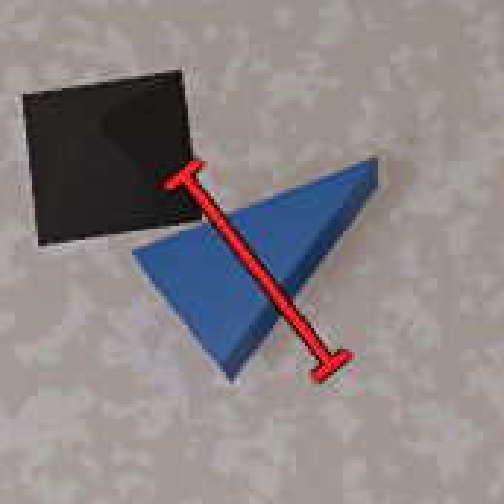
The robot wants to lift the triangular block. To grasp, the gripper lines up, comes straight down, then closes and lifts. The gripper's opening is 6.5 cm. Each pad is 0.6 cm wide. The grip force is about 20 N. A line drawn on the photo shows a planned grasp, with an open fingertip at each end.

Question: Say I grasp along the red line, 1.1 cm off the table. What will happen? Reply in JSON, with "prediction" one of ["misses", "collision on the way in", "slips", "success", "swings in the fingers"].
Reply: {"prediction": "success"}
